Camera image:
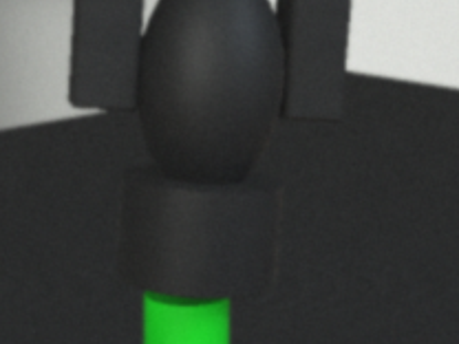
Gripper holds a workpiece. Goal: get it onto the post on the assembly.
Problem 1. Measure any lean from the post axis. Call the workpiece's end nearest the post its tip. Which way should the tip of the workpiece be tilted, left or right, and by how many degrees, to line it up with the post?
Right, 3 degrees
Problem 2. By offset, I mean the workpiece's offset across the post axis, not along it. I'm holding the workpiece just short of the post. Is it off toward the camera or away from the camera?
It's off toward the camera.
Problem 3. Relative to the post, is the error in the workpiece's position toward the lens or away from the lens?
Toward the lens
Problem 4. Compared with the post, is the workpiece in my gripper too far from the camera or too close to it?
It's too close to the camera.
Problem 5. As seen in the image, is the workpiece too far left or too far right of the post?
Too far right
